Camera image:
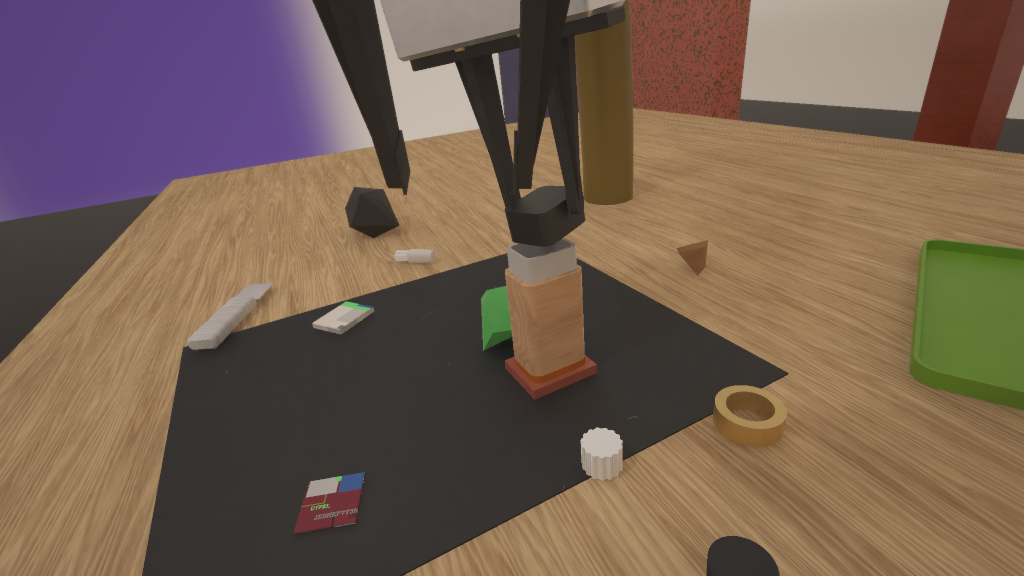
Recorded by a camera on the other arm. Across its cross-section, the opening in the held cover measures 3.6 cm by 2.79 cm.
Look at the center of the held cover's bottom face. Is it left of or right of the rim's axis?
right

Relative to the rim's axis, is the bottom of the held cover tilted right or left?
right

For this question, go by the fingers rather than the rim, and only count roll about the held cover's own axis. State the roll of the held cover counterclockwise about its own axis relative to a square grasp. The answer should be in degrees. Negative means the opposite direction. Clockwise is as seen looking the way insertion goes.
-13

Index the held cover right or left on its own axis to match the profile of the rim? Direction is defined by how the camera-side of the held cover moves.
left

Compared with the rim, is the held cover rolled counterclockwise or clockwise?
counterclockwise
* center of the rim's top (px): (540, 245)
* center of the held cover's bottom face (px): (549, 230)
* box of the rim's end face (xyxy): [504, 232, 578, 260]
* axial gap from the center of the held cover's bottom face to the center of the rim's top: 9.8 mm
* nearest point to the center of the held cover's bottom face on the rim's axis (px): (539, 230)
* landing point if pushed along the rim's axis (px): (550, 245)
